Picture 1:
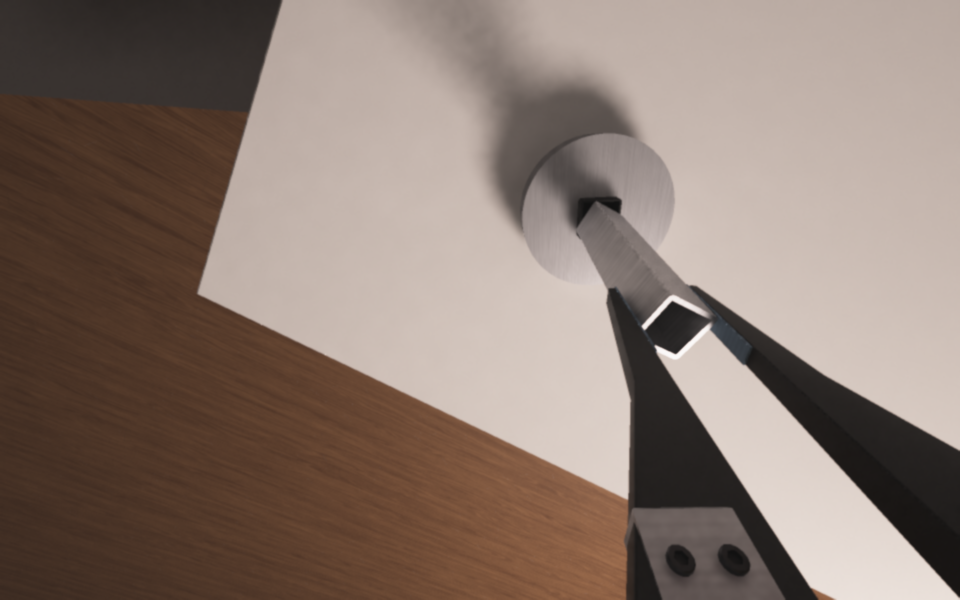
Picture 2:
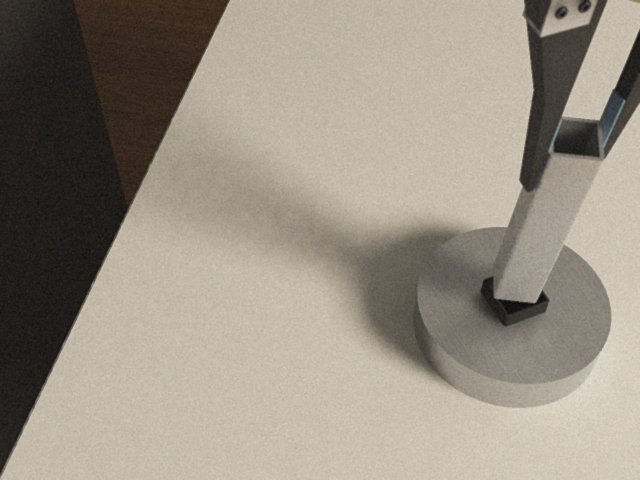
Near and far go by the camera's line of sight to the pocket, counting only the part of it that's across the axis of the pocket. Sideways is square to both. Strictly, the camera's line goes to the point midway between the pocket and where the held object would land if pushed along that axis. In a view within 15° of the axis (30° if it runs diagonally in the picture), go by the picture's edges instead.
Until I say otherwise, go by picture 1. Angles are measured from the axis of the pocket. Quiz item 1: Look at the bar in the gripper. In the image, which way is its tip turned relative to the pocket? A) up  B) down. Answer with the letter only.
A
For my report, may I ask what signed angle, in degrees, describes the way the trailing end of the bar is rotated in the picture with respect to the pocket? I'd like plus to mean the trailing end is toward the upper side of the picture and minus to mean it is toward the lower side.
-6°
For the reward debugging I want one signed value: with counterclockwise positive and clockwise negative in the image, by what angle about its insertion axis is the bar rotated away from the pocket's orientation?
-30°
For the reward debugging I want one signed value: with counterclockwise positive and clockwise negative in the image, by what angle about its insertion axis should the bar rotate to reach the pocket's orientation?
30°
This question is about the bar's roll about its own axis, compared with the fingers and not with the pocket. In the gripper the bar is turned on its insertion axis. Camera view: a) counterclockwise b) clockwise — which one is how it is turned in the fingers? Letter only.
b
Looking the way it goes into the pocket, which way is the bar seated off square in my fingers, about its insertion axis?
Clockwise
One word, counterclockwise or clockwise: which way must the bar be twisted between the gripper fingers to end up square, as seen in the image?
counterclockwise
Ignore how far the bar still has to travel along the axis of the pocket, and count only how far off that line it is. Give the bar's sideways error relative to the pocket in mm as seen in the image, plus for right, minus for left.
-2.6 mm
